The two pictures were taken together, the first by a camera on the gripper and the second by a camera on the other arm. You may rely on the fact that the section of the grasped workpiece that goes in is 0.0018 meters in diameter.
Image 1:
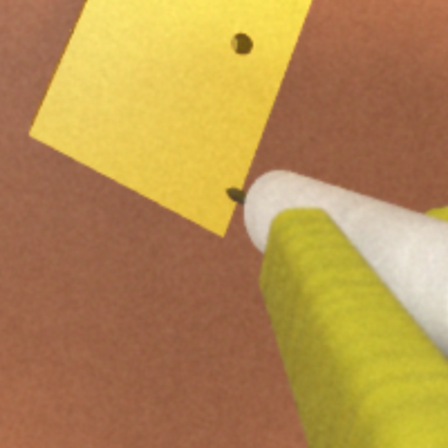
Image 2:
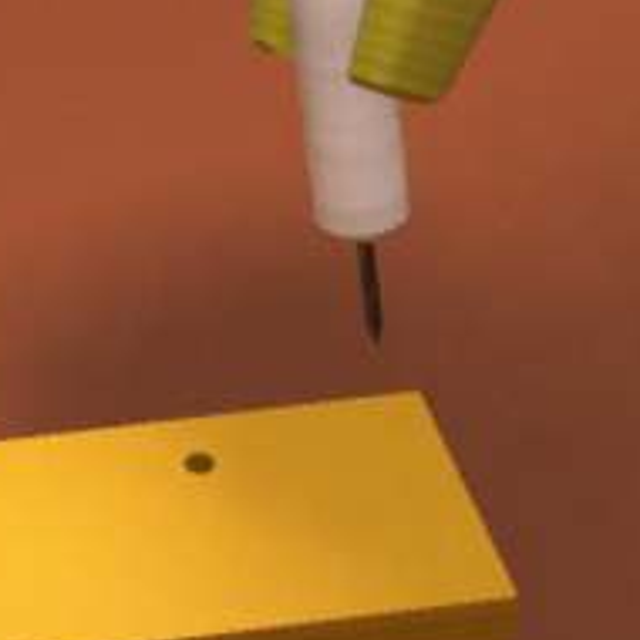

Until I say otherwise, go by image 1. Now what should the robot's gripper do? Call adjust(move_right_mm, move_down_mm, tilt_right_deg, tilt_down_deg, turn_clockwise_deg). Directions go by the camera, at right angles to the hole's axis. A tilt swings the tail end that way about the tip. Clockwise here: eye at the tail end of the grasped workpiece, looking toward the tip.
adjust(7.1, -20.2, -11, 1, 0)
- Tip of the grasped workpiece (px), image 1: [225, 190]
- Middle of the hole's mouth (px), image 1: [241, 44]
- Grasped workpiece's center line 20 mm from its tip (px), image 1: [295, 221]
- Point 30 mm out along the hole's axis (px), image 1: [298, 47]
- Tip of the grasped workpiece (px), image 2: [377, 344]
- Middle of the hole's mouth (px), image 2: [199, 463]
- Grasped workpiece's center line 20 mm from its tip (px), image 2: [359, 191]
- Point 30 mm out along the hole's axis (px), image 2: [200, 258]
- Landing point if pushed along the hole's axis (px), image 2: [371, 428]
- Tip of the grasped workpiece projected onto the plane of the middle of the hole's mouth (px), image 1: [208, 174]
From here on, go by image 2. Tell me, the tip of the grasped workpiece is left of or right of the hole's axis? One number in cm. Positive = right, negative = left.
1.98
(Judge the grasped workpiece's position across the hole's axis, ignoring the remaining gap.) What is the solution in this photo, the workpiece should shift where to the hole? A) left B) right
A
